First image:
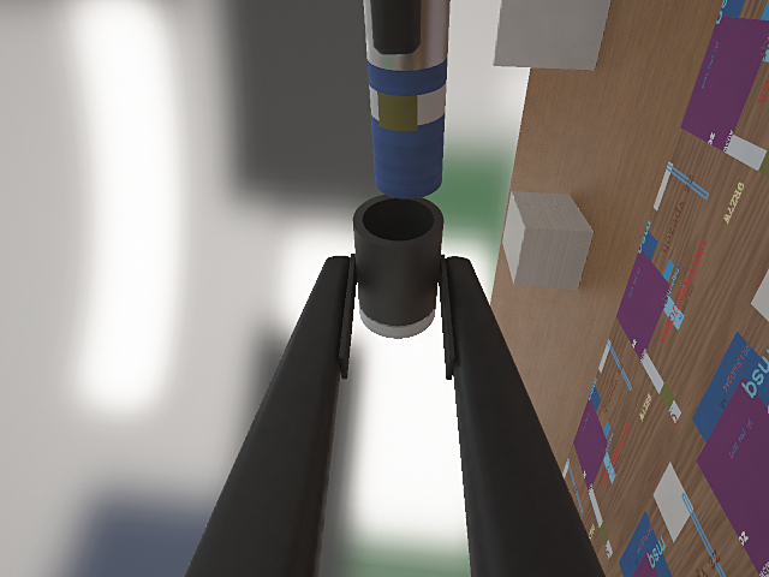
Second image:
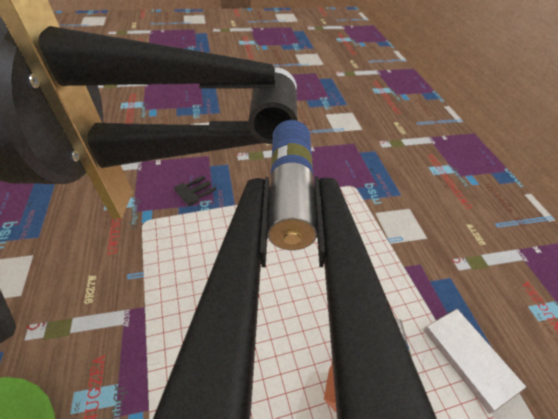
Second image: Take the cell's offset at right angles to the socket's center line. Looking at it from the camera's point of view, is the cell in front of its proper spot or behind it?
behind
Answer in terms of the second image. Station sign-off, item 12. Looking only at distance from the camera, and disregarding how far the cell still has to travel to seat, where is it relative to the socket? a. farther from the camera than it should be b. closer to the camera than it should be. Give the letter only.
a
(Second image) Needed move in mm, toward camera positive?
2.0 mm
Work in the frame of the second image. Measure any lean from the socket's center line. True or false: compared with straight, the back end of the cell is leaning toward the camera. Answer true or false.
true
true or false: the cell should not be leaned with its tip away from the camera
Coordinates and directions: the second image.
true
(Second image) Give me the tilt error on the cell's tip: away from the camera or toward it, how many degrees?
Away from the camera, 2°
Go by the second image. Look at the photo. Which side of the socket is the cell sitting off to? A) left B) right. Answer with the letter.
B
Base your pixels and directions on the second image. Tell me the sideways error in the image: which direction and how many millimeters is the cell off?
Right, 7.2 mm
